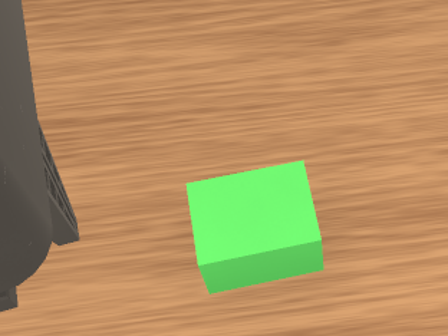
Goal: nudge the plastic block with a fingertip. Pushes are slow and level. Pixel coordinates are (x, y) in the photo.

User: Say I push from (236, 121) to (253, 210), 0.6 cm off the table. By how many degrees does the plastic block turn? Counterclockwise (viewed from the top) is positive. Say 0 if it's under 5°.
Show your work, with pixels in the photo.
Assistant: In the photo, it goes mostly down.
The center of mass is at (256, 227). Projected to the push's height, it's at (258, 235).
The push's line passes through the center of mass.
Pushing down, through the center of mass, slides it with almost no turn.
Answer: 0
